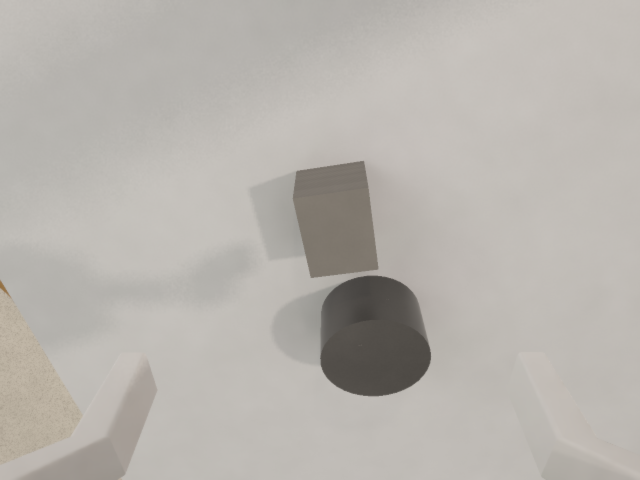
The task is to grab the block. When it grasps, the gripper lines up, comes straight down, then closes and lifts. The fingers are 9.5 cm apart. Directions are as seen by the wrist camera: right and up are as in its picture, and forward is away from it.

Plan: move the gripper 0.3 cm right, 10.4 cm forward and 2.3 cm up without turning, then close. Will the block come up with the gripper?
No

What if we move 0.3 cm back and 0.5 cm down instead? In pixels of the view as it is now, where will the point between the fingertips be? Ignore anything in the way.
(330, 394)

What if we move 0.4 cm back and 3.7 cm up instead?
(330, 232)

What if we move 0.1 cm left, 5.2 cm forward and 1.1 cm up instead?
(325, 304)

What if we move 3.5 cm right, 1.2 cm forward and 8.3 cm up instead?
(450, 74)
